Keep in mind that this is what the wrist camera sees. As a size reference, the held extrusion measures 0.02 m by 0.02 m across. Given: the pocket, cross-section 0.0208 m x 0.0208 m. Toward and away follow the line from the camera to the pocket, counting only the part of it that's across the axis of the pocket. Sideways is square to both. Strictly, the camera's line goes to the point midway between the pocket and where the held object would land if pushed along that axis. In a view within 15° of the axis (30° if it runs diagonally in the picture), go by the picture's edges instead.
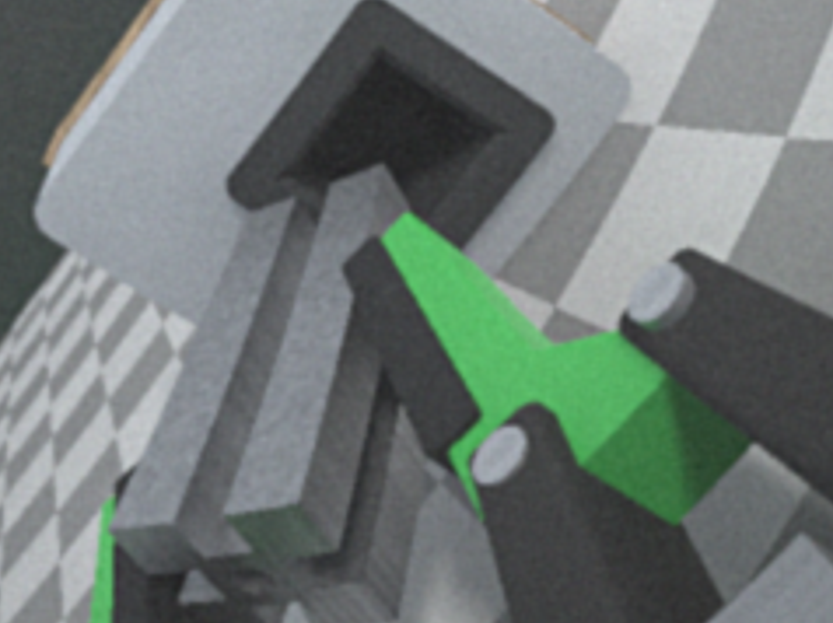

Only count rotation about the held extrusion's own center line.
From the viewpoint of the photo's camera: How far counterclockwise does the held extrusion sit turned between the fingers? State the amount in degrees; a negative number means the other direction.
-19

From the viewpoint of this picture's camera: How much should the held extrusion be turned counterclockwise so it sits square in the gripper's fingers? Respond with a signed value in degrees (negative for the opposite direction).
19

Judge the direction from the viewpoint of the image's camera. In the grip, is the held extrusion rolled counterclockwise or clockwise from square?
clockwise
